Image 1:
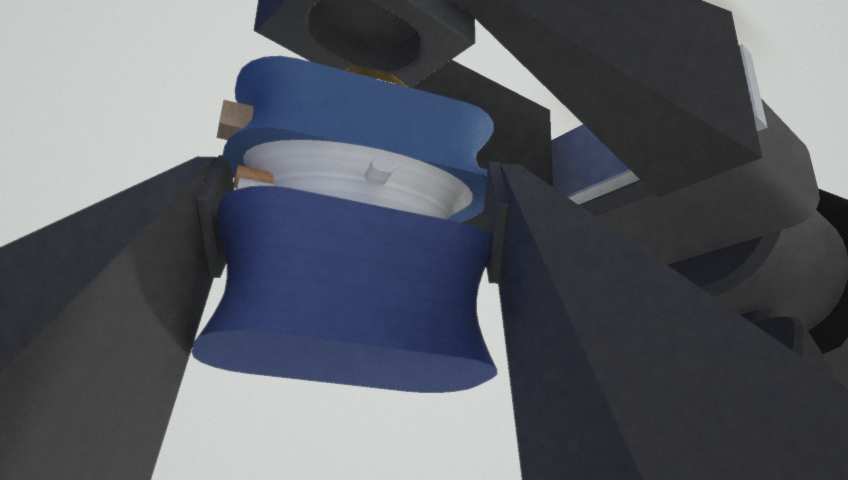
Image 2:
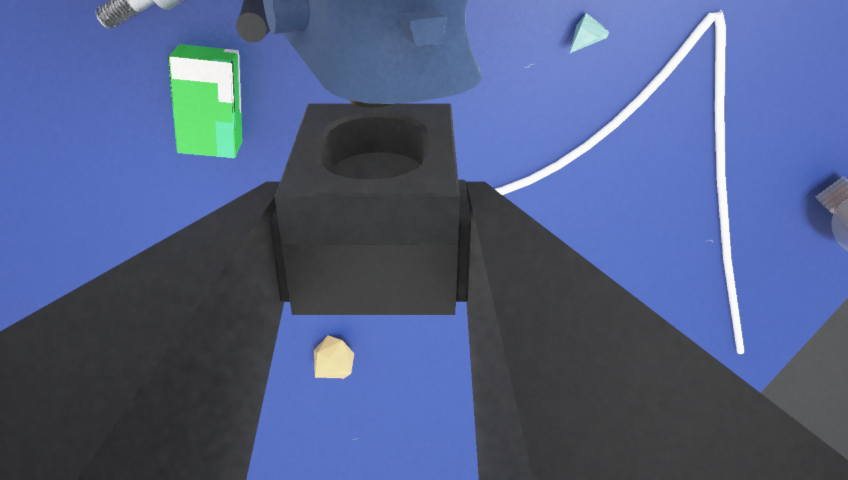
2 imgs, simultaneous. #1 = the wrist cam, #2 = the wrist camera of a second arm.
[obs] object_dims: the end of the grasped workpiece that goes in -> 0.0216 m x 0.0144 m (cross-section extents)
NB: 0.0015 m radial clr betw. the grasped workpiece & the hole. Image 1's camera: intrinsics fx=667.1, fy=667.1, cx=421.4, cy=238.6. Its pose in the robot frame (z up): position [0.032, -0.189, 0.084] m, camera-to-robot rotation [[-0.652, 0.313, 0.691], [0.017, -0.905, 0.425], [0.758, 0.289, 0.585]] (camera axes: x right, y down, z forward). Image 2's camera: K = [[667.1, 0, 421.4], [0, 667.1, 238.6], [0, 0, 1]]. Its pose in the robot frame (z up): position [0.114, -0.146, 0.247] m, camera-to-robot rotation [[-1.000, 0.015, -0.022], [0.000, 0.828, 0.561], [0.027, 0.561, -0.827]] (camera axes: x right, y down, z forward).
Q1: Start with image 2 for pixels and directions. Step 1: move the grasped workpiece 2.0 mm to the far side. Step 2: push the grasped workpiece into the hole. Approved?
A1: Not yet. Twist the grasped workpiece 21.6° clockwise, as seen from its tail end. Then make that move, and guide it straight in.

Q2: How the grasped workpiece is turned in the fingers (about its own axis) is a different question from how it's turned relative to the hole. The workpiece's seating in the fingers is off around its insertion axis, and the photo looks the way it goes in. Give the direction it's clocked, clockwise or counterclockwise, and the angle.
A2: clockwise, 18.8°

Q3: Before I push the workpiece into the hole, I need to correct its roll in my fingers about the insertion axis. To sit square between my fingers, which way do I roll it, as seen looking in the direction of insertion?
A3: Counterclockwise

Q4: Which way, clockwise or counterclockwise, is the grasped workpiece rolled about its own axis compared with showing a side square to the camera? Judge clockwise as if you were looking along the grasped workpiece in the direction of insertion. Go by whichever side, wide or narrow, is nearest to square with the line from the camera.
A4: Counterclockwise
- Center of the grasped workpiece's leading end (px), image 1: (370, 82)
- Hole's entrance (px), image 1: (365, 38)
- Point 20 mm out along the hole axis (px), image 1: (359, 120)
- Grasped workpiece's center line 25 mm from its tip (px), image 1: (361, 192)
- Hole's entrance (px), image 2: (374, 142)
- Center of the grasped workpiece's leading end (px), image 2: (369, 93)
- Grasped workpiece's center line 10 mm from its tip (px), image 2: (367, 31)
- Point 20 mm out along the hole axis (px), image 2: (368, 26)
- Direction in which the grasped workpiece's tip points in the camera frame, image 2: [0.00, 0.84, 0.55]
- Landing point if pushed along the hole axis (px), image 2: (372, 147)
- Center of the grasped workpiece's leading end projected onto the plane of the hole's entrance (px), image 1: (372, 43)

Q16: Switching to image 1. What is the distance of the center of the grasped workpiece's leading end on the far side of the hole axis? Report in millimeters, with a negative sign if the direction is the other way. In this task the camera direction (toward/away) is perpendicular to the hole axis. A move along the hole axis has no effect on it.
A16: 1.3

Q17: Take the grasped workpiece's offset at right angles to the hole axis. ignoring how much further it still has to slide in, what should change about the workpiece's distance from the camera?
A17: make it closer
